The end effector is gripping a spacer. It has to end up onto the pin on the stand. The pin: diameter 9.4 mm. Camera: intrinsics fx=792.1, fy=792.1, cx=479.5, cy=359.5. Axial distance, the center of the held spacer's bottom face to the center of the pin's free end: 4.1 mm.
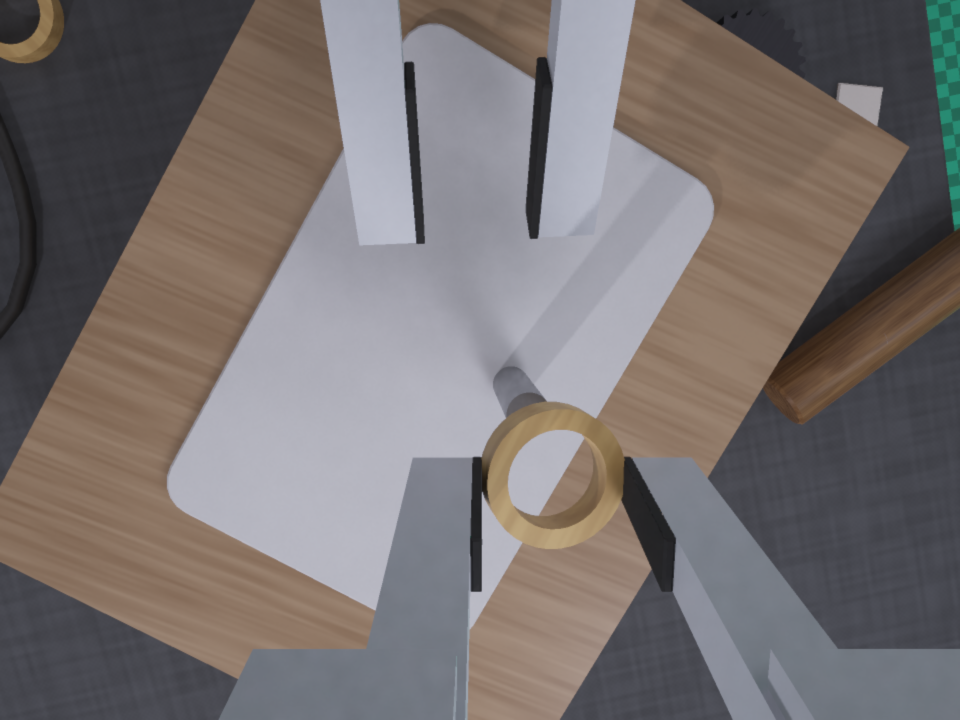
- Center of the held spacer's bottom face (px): (546, 468)
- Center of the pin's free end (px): (529, 414)
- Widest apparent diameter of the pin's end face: 45 px
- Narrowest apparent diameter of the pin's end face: 44 px
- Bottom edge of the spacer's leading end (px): (545, 534)
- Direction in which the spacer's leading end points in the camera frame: [-0.21, -0.15, 0.97]
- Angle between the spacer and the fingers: 13°
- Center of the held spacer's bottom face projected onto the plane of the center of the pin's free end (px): (543, 463)

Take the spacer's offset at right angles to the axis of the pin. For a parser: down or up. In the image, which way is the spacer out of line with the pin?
down

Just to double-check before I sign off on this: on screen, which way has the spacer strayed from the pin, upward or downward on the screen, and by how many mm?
Downward, 10.4 mm

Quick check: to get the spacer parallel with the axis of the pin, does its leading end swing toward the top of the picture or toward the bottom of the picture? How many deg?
Down, 1°

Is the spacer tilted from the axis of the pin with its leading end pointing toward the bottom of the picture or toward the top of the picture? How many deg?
Up, 1°

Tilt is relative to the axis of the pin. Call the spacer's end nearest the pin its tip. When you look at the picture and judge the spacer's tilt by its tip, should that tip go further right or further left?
The tip should go further right.

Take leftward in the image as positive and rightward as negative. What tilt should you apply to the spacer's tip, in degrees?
-9°
